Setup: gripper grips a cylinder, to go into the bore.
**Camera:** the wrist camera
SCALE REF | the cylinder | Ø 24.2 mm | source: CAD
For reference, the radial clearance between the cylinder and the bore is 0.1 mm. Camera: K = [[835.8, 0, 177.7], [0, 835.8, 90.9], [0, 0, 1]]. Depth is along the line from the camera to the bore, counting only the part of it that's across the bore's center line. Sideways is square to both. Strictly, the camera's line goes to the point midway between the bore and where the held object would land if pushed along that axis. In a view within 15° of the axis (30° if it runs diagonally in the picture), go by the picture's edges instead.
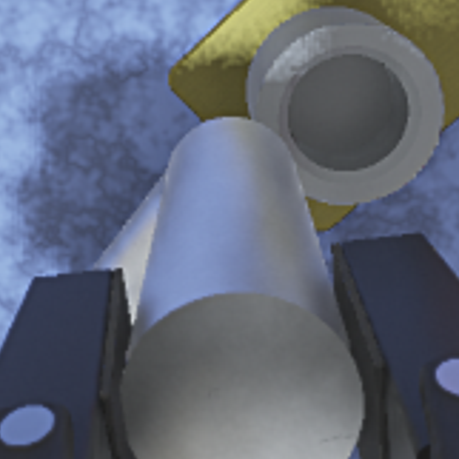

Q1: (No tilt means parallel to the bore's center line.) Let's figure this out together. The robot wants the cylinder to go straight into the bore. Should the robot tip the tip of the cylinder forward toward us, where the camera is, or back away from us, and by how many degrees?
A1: Forward toward us, 3 degrees.

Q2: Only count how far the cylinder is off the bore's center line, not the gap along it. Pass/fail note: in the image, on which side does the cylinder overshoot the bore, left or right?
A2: Left

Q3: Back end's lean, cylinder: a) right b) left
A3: b
